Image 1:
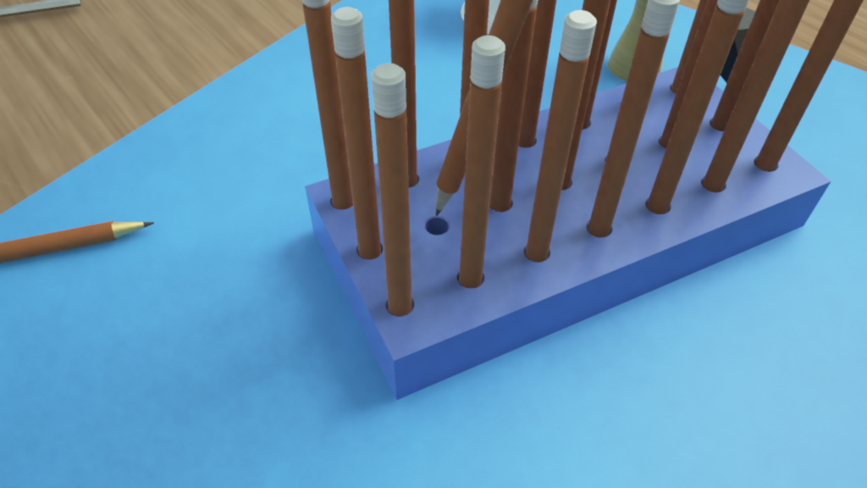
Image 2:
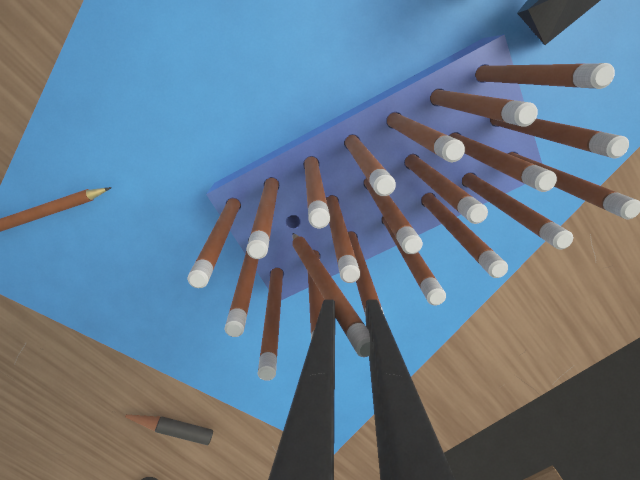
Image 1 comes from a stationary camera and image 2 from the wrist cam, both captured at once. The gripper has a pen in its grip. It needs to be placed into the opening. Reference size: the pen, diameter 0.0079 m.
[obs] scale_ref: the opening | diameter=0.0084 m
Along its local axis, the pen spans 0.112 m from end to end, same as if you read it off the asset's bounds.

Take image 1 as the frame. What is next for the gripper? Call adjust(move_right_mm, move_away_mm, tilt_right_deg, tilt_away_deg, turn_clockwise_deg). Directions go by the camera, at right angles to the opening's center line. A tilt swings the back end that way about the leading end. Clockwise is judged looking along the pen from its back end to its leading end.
adjust(0.1, 3.6, -14, -1, 0)

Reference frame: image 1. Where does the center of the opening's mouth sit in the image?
[436, 225]

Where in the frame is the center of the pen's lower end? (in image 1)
[436, 215]

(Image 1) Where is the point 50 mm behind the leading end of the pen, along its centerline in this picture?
[478, 102]

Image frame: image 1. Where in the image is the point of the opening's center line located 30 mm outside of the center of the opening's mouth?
[437, 164]

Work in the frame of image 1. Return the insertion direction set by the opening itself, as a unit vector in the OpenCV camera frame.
[-0.01, 0.65, 0.76]

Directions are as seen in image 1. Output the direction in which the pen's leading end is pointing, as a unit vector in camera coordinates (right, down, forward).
[-0.24, 0.63, 0.74]

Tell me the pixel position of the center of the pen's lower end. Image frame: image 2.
[293, 233]

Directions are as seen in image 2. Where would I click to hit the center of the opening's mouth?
[293, 222]

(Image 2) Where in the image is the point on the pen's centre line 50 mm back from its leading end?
[316, 270]

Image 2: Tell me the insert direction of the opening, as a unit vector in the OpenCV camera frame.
[-0.04, -0.38, 0.92]

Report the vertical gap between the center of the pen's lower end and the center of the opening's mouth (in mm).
9.4 mm

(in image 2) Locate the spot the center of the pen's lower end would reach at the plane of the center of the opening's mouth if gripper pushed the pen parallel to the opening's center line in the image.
[293, 227]

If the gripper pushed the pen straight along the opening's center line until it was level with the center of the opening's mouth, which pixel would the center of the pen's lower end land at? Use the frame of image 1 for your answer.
[436, 232]
